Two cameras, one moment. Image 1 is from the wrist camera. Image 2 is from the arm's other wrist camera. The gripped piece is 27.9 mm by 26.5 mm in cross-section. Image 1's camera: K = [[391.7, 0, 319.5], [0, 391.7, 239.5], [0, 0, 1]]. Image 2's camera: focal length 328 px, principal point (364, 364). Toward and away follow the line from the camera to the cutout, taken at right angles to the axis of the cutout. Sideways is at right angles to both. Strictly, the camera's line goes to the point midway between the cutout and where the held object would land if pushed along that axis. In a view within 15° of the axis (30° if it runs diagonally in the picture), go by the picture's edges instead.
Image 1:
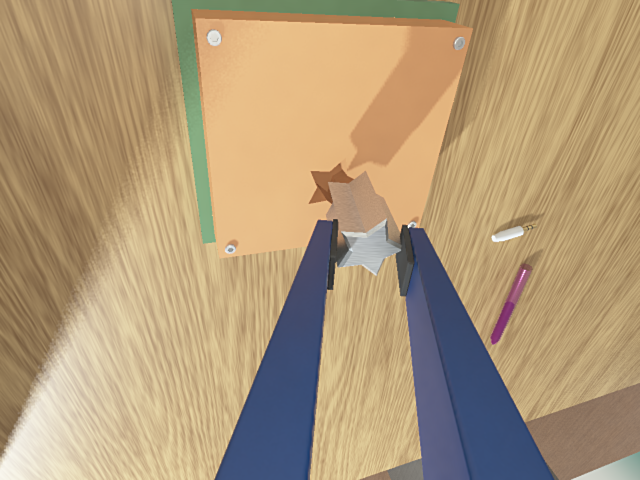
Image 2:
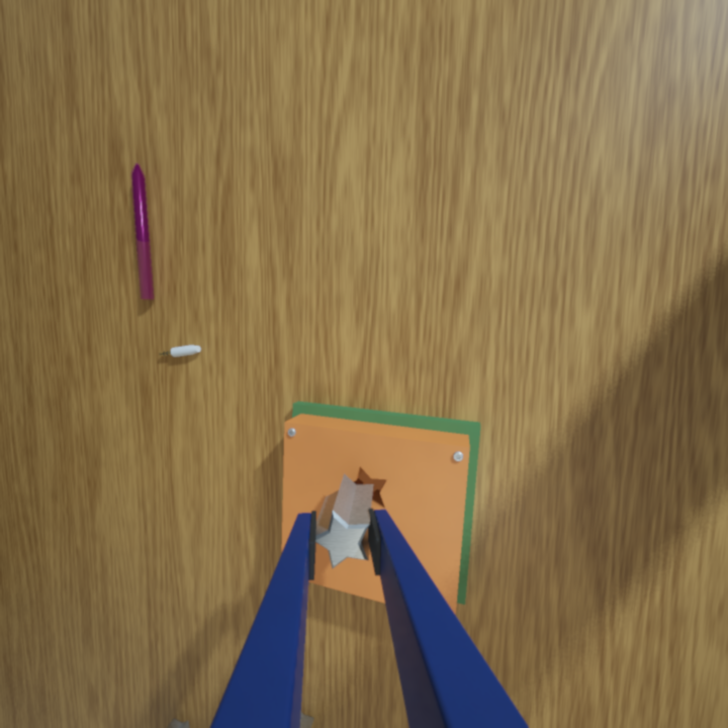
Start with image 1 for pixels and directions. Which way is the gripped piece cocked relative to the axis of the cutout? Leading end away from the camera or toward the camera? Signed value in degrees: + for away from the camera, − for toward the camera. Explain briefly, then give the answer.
Leading end at (352, 197)
30 mm back along its center line: (365, 235)
If it were straight, that would be at (379, 234)
The difference has a component of 6.5 px toward the camera
At about 1.79 px/mm, that's 6.5 / 1.79 = 3.6 mm
Its tail end leans asin(3.6 / 30) = 7° that way, so its leading end points away from the camera
Final answer: +7
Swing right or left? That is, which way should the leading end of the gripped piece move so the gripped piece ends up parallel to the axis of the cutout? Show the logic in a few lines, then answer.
Leading end at (352, 197)
30 mm back along its center line: (365, 235)
If it were straight, that would be at (379, 234)
The difference has a component of 12.4 px left
At about 2.53 px/mm, that's 12.4 / 2.53 = 4.9 mm
Its tail end leans asin(4.9 / 30) = 9° that way, so its leading end points right
Final answer: Left
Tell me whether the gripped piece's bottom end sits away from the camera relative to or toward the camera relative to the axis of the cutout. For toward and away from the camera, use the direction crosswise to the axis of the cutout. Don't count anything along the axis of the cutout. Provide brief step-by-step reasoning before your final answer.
Image 1: leading end at (352, 197), cutout at (333, 185)
Image 2: leading end at (352, 496), cutout at (366, 490)
Let g be the gap along the axis, d the offset away from image 1's camera, and s the offset to the right in image 1
s ≈ 4.0 mm
In image 1 it looks 9.0 mm out along the axis: 0.58 g + 0.81 d - 0.01 s = 9.0
In image 2 it looks 7.1 mm out along the axis: 0.5 g - 0.4 d + 0.76 s = 7.1
Solving: g = 10.8 mm, d = 3.4 mm
Final answer: Away
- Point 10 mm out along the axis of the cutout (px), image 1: (340, 196)
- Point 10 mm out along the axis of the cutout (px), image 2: (361, 498)
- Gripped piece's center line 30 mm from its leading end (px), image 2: (345, 528)
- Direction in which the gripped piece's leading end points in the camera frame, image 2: [0.07, -0.10, 0.99]
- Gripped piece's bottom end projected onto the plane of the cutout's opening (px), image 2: (357, 488)
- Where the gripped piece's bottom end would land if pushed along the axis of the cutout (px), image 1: (343, 185)
